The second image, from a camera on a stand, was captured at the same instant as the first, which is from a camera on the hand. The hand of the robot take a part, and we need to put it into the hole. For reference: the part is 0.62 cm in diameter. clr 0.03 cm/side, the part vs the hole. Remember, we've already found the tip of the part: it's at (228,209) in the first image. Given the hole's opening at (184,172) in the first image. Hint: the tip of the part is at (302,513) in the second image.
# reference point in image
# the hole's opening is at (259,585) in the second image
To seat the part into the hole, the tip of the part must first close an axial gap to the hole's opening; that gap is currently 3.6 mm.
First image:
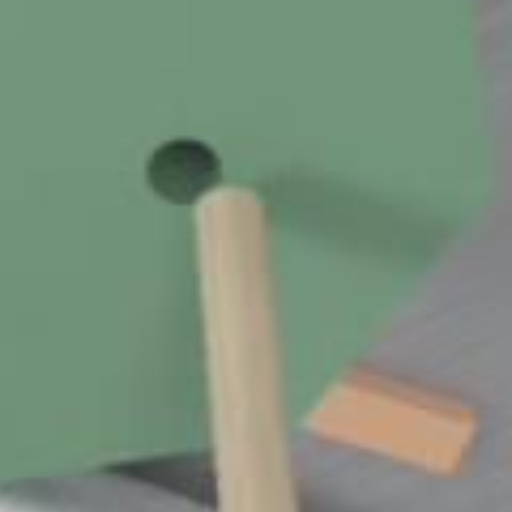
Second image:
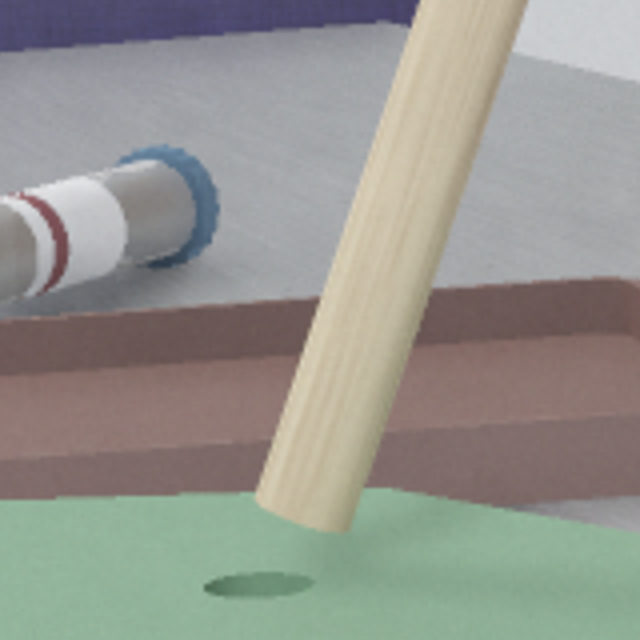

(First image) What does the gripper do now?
Swing the part's rear end 6° left and 20° toward the camera, pivoting on its tip. Move the part 4.1 mm left and 1.6 mm toward the camera. Then slide it straight in.
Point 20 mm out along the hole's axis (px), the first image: (176,287)
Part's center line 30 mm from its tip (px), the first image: (257,494)
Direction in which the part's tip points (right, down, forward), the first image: [-0.09, -0.80, 0.59]
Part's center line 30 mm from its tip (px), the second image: (456,54)
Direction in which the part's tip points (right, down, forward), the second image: [-0.30, 0.94, 0.15]
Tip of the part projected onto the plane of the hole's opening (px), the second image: (305,570)
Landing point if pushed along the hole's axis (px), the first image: (229,190)
